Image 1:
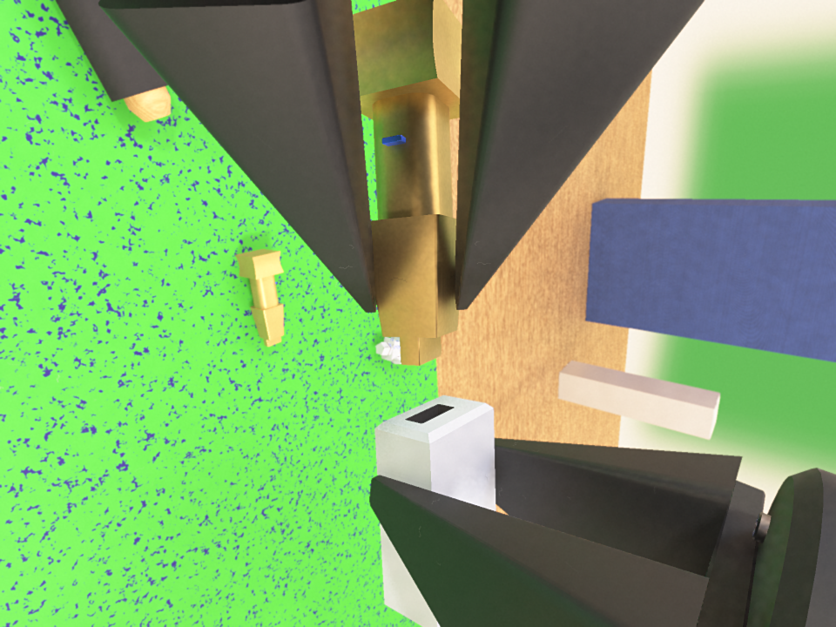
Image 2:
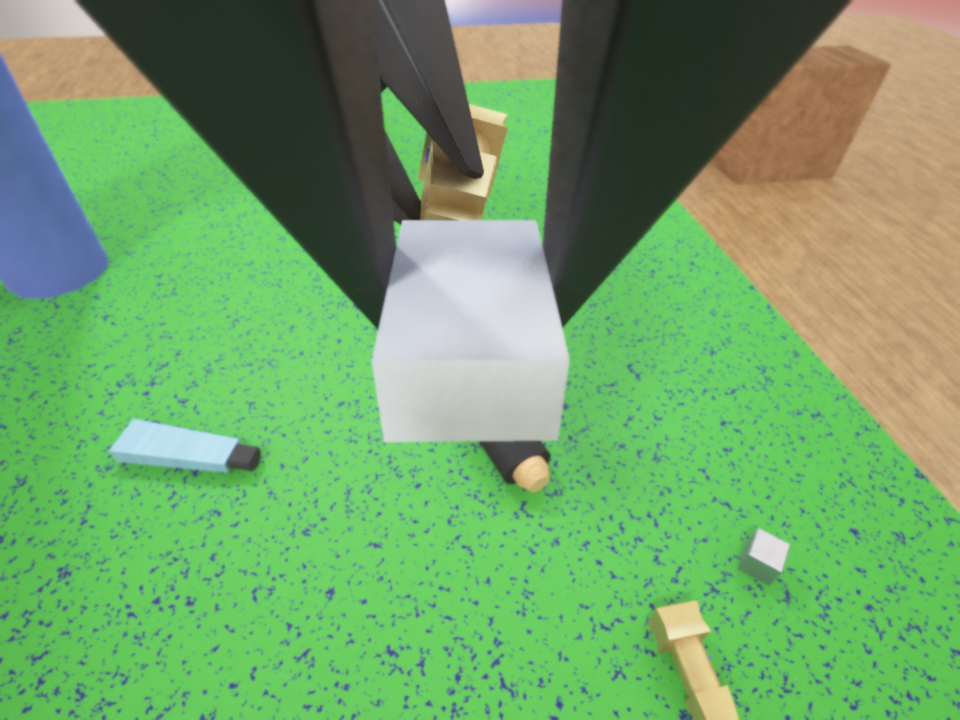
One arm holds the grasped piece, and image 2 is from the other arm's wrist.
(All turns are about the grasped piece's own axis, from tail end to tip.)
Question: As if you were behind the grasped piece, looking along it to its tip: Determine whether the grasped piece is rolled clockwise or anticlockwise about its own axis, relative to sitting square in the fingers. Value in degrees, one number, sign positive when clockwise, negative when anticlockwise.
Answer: 25
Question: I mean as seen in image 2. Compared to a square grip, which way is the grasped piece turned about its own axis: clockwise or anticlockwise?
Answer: anticlockwise
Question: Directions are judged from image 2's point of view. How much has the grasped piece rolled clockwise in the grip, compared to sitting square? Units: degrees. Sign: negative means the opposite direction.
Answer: -25
